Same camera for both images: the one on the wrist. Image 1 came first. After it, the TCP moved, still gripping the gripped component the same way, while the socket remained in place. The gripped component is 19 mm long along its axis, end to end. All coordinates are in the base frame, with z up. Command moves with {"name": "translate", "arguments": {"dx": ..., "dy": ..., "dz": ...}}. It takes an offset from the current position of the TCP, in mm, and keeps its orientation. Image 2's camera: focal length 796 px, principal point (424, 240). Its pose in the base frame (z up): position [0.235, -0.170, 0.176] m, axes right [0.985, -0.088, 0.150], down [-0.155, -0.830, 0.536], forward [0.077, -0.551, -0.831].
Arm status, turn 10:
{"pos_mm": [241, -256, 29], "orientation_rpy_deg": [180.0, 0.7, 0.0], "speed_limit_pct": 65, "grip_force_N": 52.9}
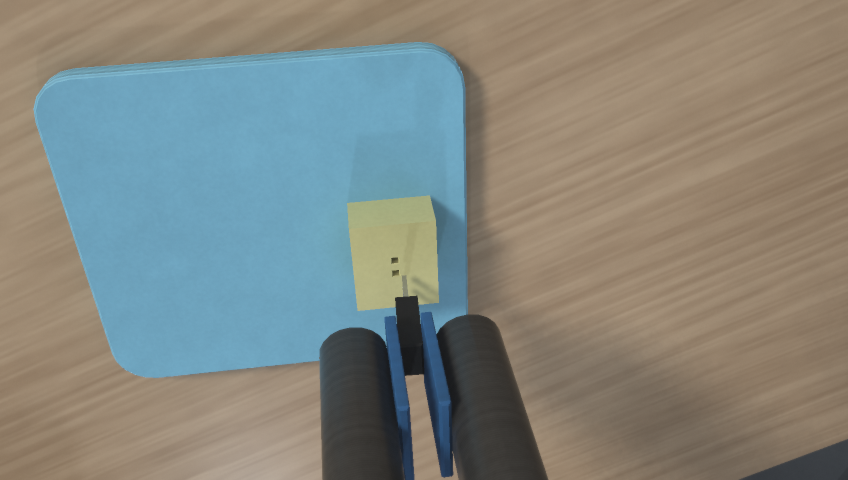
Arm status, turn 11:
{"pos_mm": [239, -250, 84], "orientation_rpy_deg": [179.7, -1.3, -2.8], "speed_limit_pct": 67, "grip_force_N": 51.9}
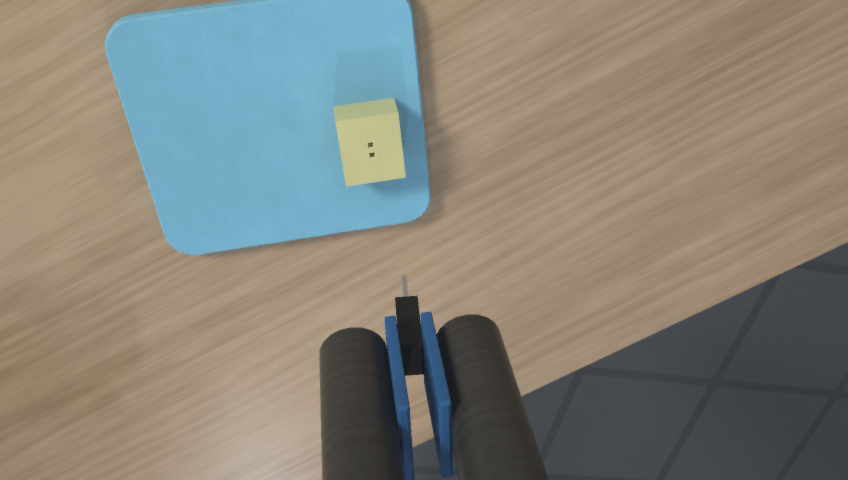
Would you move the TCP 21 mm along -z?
{"name": "translate", "arguments": {"dx": 0, "dy": 0, "dz": -21}}
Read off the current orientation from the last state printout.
[179.7, -1.3, -2.8]
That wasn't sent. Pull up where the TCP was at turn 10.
[241, -256, 29]
